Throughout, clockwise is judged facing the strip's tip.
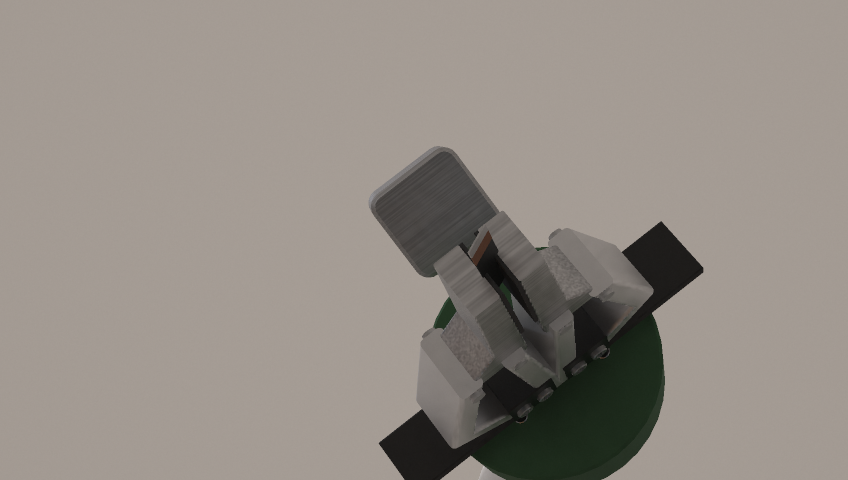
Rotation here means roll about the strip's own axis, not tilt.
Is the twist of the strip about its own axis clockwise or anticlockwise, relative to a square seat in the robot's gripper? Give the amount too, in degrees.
Anticlockwise, 23°
